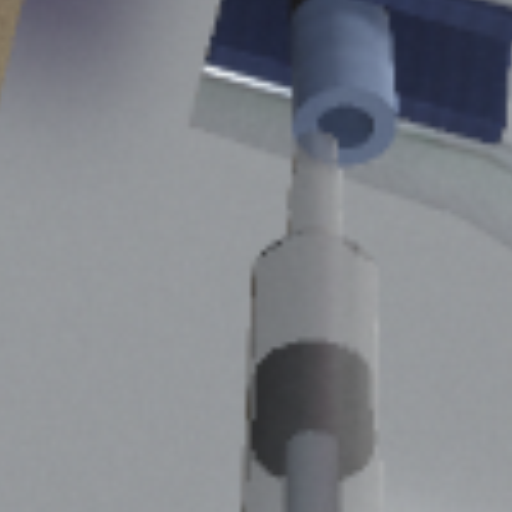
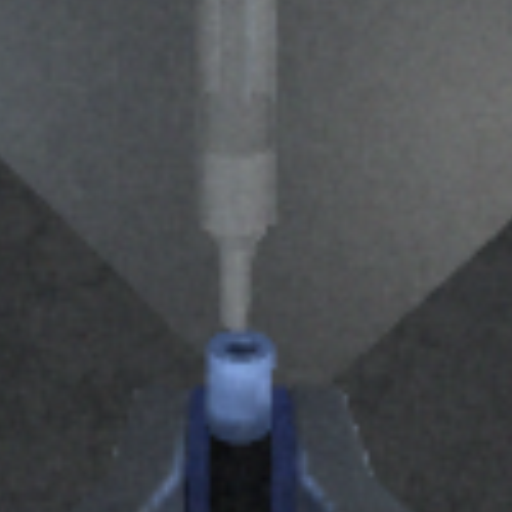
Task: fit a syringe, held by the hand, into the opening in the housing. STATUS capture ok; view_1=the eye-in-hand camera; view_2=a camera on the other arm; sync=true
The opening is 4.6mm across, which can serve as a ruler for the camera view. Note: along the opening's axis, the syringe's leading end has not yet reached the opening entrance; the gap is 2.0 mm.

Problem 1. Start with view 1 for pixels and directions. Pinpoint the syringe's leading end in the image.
(315, 146)

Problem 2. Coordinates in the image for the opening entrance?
(345, 127)

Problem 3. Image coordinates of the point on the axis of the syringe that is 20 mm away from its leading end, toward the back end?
(313, 340)

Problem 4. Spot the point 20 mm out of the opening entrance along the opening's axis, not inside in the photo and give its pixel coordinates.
(355, 320)

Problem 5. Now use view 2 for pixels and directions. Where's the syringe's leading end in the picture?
(235, 323)

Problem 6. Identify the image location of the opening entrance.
(240, 346)

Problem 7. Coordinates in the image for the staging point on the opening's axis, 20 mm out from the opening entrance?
(241, 199)

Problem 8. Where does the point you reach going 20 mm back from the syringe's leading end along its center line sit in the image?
(235, 174)

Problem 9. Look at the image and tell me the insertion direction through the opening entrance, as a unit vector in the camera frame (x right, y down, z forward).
[0.00, 0.84, 0.54]

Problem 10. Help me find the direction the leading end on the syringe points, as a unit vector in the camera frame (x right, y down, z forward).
[-0.01, 0.86, 0.50]

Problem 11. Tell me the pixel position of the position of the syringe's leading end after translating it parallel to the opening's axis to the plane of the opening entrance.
(235, 337)

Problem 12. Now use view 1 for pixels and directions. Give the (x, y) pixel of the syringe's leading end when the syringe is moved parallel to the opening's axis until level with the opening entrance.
(315, 129)

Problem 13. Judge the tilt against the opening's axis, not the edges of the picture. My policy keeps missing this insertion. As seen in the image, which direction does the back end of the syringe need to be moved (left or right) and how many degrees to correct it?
Right, 2 degrees

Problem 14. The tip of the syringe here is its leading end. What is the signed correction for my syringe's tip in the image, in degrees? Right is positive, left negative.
-2°

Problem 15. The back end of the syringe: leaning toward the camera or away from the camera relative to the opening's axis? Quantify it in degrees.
Toward, 1°

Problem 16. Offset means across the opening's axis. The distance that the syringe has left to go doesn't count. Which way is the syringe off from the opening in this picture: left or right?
left

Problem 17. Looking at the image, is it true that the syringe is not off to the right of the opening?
Yes

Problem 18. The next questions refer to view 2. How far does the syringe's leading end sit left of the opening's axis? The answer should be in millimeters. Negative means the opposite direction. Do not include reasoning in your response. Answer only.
+1
